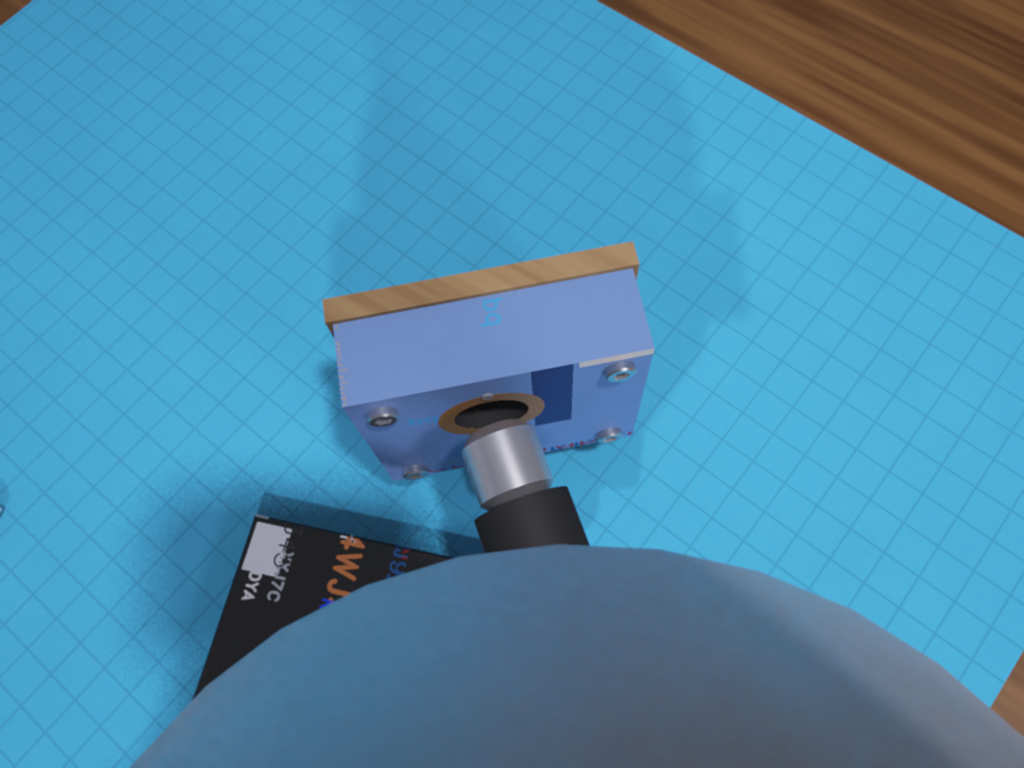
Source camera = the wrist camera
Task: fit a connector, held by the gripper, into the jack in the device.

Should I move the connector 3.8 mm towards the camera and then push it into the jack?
No. That move goes the wrong way. Tilt the connector's tail end 9.2 degrees left and 5.9 degrees towards the camera, pivoting on its tip. Move the connector 3.8 mm away from the camera. Then guide it straight in.
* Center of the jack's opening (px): [491, 414]
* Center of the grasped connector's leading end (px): [494, 429]
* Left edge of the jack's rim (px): [454, 421]
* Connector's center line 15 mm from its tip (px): [523, 510]
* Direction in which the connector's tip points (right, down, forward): [-0.34, -0.90, 0.27]
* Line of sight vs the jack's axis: 69.8 degrees
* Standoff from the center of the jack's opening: 4.2 mm
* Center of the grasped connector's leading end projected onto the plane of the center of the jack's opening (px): [489, 407]
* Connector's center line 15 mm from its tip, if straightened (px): [509, 512]
